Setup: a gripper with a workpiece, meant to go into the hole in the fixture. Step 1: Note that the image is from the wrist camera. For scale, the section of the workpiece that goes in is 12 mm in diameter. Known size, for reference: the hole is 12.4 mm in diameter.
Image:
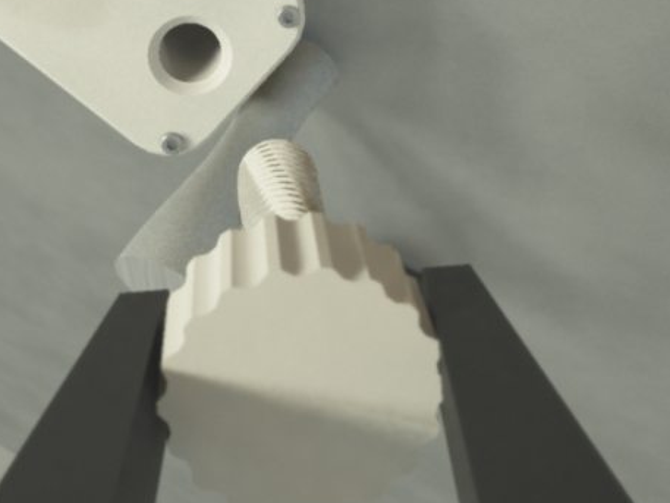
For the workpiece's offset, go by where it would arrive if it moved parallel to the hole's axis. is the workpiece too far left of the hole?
no

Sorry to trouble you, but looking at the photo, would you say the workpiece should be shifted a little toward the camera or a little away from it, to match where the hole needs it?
toward

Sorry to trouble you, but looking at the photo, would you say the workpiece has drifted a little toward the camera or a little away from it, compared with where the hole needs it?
away
